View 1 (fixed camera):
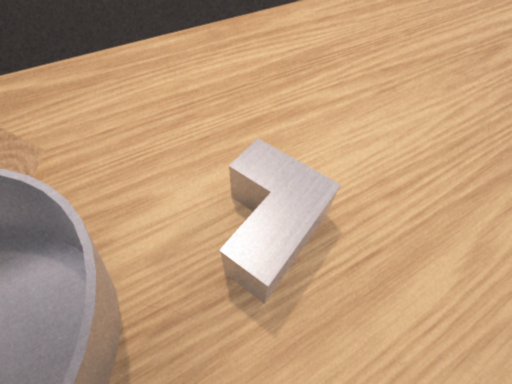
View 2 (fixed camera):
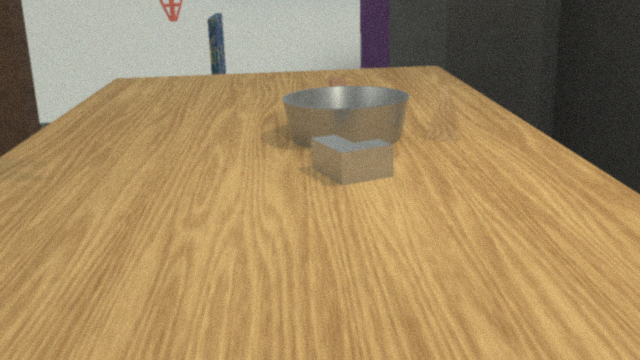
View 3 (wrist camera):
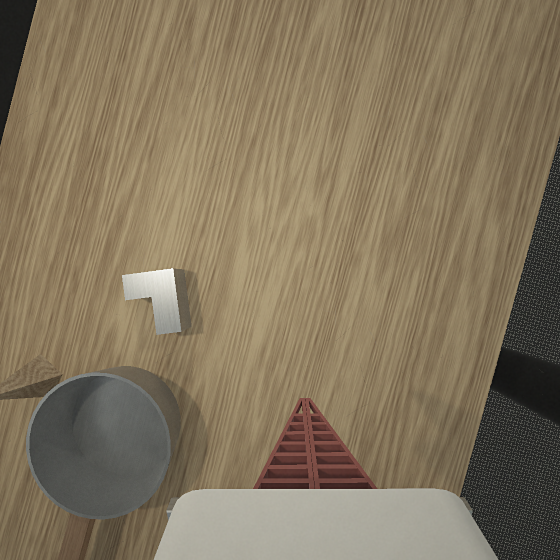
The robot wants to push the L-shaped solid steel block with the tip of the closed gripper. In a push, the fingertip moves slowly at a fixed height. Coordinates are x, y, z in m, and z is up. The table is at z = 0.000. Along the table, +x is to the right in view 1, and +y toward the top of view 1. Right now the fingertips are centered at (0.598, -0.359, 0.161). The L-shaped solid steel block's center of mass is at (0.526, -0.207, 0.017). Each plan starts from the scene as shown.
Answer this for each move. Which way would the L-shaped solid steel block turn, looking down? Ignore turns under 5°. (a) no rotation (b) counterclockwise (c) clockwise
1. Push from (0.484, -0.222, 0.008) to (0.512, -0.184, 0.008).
c
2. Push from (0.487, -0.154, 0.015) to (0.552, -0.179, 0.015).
c
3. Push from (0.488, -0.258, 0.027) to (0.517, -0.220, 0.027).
a
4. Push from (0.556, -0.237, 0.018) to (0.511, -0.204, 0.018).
c
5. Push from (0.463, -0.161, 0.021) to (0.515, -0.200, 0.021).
a
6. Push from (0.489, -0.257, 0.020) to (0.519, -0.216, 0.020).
a
